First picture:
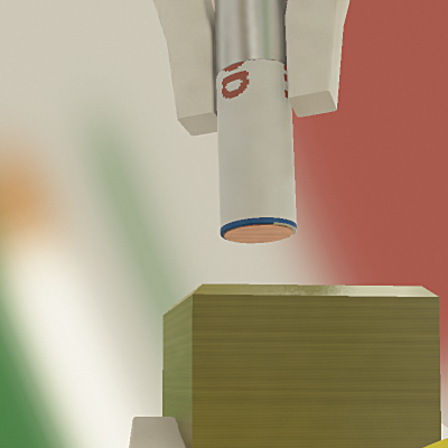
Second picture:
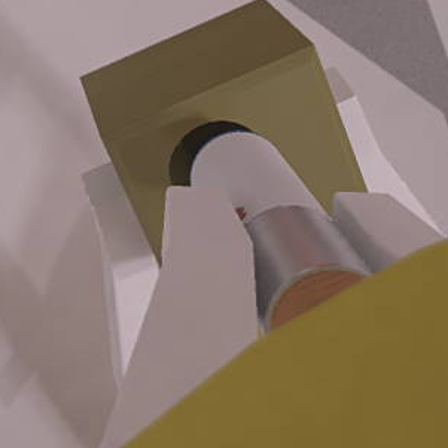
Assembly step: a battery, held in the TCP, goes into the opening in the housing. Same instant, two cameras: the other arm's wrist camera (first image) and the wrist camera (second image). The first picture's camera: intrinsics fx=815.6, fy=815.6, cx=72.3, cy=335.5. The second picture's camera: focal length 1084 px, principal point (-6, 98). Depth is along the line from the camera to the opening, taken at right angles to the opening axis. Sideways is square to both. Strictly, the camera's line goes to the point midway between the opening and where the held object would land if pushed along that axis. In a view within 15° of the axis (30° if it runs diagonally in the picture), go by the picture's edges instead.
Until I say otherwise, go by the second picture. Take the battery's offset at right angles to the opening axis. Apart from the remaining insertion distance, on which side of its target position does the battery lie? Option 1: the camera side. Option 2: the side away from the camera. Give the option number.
1
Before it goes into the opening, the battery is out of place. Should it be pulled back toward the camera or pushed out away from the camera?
Pushed out
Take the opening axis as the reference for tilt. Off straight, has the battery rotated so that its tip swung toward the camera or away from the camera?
Away from the camera
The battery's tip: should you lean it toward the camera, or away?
toward
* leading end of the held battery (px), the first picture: (258, 234)
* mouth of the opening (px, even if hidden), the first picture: (256, 300)
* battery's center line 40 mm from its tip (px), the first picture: (251, 38)
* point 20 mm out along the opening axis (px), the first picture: (256, 193)
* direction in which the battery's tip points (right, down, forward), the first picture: [0.00, 0.99, -0.15]
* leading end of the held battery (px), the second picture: (235, 173)
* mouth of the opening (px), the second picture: (218, 167)
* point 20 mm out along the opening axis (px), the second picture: (249, 220)
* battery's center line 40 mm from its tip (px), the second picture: (305, 285)
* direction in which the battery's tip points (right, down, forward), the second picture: [0.01, -0.26, 0.96]
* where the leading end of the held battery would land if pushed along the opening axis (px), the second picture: (216, 141)
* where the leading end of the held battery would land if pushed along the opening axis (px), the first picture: (258, 302)
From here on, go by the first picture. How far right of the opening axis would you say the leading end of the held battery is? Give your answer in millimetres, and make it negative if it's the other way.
0.3
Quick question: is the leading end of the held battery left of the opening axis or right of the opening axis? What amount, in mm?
right, 0.3 mm
